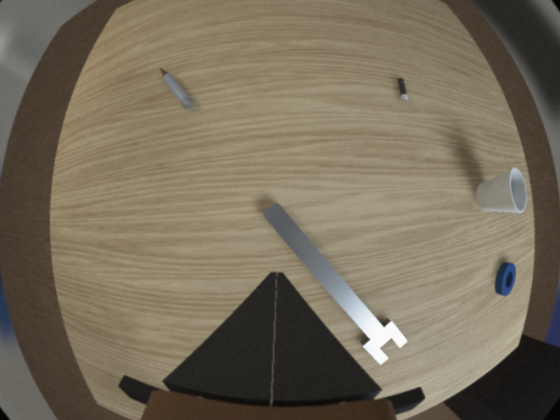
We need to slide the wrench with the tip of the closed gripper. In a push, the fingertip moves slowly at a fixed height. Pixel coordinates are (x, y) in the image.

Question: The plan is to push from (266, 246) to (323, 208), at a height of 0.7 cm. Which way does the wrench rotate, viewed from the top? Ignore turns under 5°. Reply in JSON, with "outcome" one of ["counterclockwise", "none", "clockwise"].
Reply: {"outcome": "clockwise"}

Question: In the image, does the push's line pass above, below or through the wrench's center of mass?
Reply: Above it

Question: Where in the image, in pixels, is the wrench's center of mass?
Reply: (347, 299)

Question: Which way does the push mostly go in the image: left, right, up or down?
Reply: right
